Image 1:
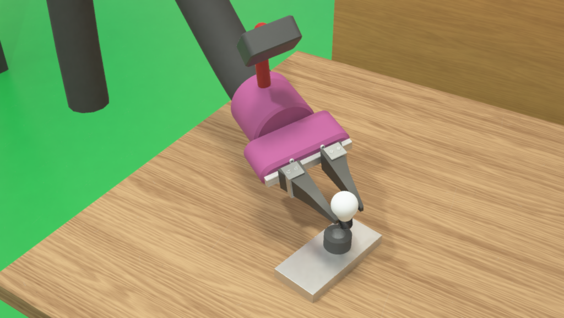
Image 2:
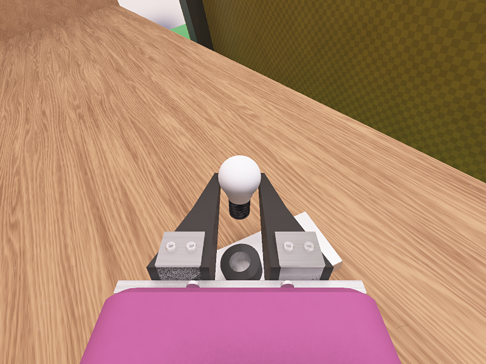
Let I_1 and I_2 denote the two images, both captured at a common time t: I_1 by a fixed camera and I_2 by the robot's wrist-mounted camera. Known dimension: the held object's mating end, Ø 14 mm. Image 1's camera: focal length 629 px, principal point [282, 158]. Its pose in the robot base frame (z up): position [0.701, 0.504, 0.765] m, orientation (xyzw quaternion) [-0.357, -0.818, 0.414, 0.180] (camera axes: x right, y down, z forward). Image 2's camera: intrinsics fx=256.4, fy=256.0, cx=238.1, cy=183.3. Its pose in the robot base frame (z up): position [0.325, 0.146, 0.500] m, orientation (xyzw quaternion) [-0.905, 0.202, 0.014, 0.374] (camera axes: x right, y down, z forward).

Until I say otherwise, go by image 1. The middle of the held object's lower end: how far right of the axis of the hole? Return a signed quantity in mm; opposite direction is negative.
6
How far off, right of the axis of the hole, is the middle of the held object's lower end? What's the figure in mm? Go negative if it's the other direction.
6
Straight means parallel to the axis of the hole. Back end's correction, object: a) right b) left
a
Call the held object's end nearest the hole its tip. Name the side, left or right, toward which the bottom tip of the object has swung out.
right
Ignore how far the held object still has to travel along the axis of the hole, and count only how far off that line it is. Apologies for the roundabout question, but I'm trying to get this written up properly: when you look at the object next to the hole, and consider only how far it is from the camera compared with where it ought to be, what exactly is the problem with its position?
It's too close to the camera
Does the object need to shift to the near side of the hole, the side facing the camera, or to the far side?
far
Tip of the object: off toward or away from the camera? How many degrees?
Away, 12°
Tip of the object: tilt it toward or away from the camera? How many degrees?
Toward, 12°
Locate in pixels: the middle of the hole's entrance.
[338, 233]
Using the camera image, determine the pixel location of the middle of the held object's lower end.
[345, 224]
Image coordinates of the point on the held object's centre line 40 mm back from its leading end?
[344, 197]
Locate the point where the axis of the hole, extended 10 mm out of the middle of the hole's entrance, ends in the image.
[338, 226]
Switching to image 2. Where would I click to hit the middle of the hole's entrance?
[239, 261]
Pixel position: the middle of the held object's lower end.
[239, 212]
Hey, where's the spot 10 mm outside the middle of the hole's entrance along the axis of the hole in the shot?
[237, 254]
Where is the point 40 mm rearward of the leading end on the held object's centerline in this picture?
[239, 162]
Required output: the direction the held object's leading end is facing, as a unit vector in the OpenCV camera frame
[0.00, 0.77, 0.64]
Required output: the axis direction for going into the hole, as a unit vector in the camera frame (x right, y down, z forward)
[0.18, 0.67, 0.72]
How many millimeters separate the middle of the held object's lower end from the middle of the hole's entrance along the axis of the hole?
30 mm
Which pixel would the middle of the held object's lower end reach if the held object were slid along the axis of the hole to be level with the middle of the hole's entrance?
[246, 236]
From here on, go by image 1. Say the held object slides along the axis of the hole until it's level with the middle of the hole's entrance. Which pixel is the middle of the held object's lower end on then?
[343, 247]
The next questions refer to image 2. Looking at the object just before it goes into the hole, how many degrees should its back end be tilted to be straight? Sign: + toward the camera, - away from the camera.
+5°
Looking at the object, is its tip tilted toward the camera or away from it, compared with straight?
toward
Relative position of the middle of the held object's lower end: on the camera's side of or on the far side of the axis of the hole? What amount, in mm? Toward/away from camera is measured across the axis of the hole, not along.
Far side, 17 mm
